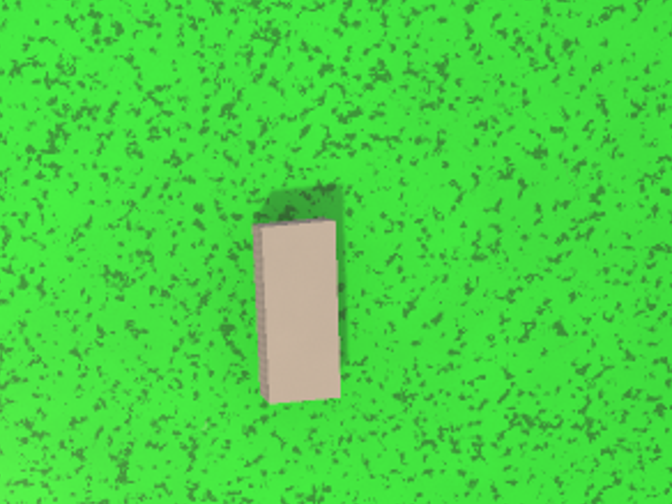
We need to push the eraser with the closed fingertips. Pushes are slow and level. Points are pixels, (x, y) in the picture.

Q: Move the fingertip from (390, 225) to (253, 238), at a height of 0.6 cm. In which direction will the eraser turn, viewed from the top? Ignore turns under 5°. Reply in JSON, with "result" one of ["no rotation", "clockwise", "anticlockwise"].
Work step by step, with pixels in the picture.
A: In the picture, it goes mostly left.
The center of mass is at (296, 310).
The push's line passes above the center of mass.
Pushing left, above the center of mass, turns it counterclockwise.
Answer: {"result": "anticlockwise"}
